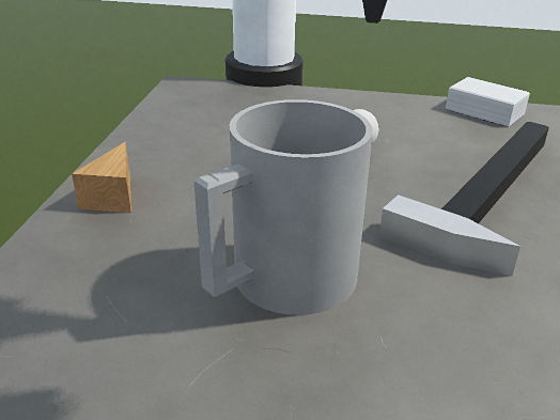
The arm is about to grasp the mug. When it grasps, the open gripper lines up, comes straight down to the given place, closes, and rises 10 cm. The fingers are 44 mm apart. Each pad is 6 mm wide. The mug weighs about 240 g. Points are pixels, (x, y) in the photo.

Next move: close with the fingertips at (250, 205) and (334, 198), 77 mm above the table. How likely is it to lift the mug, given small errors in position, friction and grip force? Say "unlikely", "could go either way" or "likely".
unlikely
